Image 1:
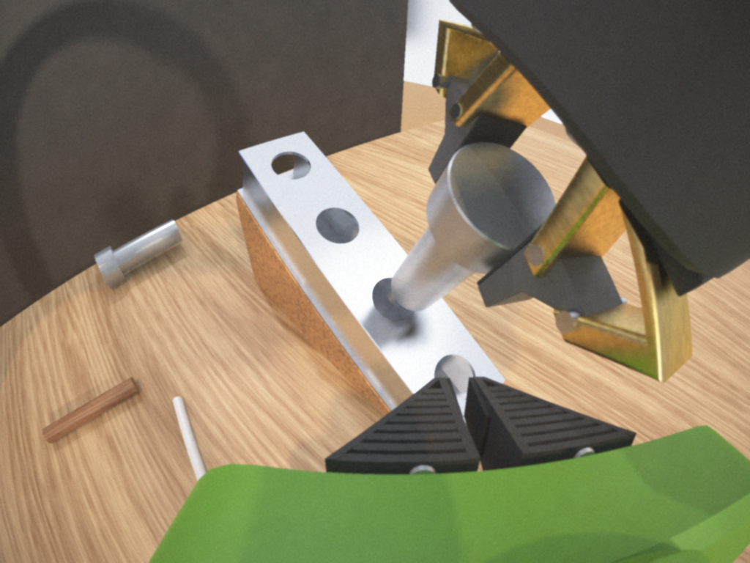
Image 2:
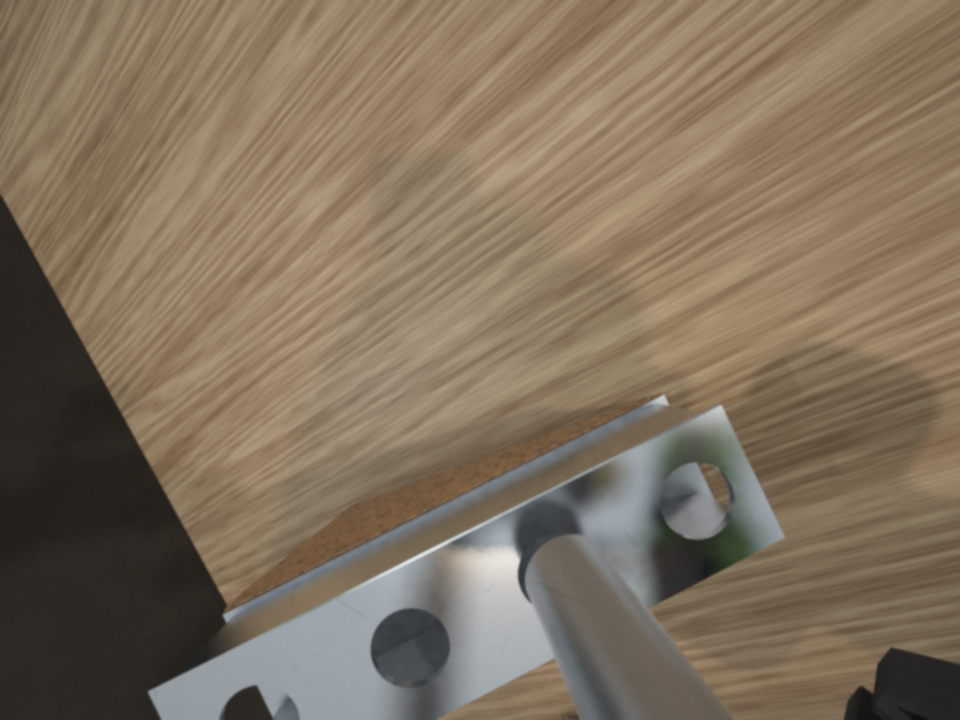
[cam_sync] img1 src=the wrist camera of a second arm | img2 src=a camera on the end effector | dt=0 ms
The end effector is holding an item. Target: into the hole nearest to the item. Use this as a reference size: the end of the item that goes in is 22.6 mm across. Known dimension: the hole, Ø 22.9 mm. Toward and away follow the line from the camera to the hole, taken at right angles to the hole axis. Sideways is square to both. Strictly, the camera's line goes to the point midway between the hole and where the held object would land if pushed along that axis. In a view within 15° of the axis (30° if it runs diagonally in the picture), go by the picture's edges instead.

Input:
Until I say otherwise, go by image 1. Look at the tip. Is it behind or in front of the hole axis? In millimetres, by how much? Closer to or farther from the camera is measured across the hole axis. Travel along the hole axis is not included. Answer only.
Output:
behind, 4.6 mm

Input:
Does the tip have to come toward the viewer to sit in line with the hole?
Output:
yes

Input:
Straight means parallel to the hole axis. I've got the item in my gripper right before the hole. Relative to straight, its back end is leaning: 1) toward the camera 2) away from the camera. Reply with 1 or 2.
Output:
1

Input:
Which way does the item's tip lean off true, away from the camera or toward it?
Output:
Away
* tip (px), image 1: (415, 286)
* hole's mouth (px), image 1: (394, 298)
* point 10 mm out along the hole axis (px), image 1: (402, 289)
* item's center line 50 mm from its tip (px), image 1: (459, 241)
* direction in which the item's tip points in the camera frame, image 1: [-0.20, 0.32, 0.93]
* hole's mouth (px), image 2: (556, 573)
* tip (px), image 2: (566, 574)
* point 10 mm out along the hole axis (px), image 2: (564, 593)
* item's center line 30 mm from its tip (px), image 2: (629, 681)
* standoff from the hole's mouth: 11.5 mm
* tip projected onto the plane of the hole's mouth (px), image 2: (556, 553)
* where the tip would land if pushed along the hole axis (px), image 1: (405, 297)

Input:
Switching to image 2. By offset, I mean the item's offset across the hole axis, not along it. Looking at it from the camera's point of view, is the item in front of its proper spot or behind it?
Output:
front

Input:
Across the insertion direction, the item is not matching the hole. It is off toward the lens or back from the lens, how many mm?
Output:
Toward the lens, 5.3 mm.

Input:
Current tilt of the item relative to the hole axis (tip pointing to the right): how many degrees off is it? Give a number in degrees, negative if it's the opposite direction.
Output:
-4

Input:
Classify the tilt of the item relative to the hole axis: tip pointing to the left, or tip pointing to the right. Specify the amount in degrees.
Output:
left, 4°
